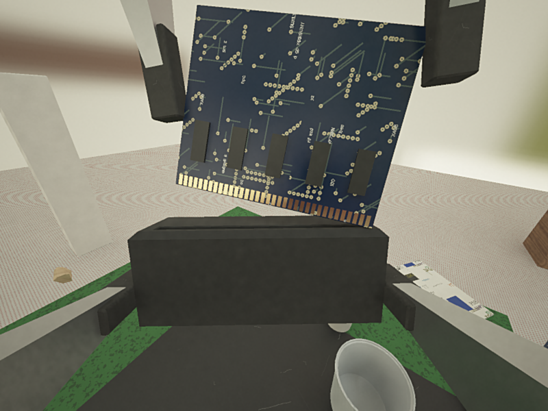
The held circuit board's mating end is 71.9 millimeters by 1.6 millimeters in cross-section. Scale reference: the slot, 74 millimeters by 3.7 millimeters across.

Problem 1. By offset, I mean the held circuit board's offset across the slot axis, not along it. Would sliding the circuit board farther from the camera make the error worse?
Yes

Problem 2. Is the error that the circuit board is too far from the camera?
Yes

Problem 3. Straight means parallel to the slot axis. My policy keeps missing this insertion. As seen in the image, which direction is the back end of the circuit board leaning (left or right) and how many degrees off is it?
Right, 12 degrees

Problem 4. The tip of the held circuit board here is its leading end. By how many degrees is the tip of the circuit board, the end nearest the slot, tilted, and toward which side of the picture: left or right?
12° to the left

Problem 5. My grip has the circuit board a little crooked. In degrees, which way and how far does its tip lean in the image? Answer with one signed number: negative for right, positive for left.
12°

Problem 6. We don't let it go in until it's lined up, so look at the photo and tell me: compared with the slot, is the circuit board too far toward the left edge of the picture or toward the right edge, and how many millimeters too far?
Toward the right edge, 1.5 mm
